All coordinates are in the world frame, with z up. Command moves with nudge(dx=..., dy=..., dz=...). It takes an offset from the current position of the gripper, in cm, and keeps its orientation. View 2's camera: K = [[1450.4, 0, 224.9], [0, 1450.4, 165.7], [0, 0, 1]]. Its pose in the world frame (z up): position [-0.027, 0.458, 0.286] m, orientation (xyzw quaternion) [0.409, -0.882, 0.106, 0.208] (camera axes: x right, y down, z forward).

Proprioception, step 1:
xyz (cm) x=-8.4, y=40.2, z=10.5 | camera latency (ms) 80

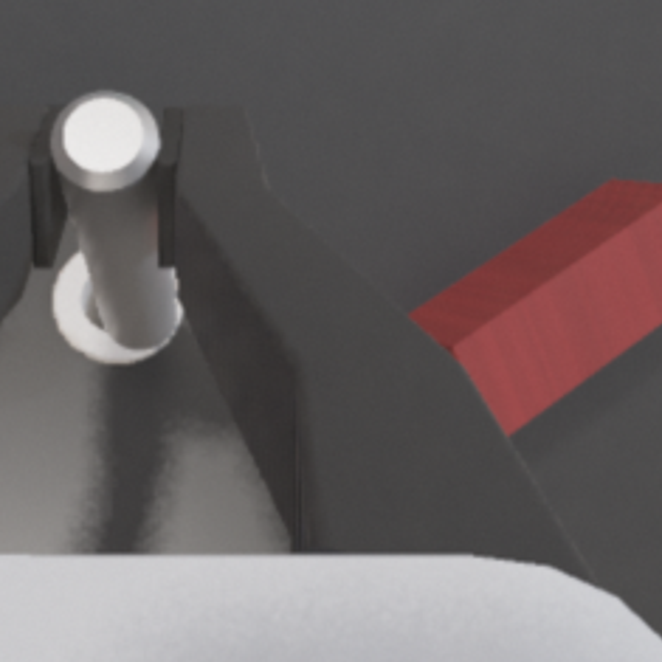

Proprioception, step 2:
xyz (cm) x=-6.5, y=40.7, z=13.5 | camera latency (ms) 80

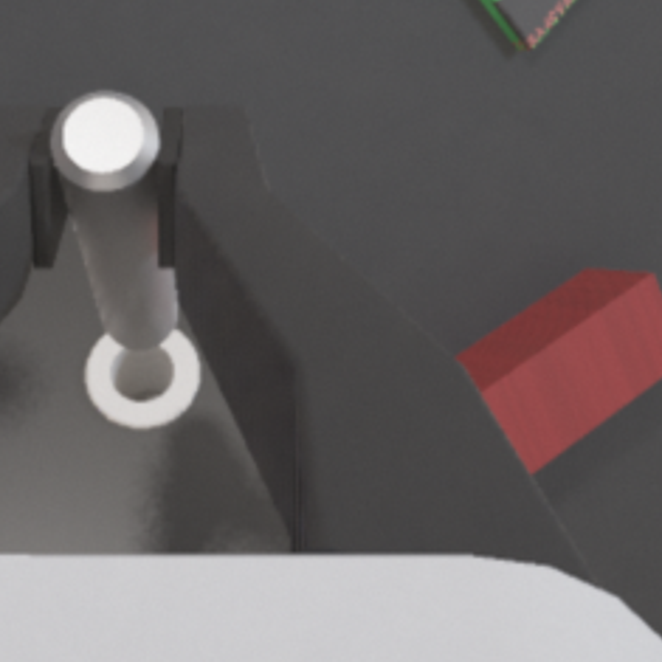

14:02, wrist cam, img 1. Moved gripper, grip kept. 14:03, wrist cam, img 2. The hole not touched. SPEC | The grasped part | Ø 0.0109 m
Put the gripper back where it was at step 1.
nudge(dx=-1.9, dy=-0.5, dz=-3.0)
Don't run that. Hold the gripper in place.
nudge(dx=0.0, dy=0.0, dz=0.0)
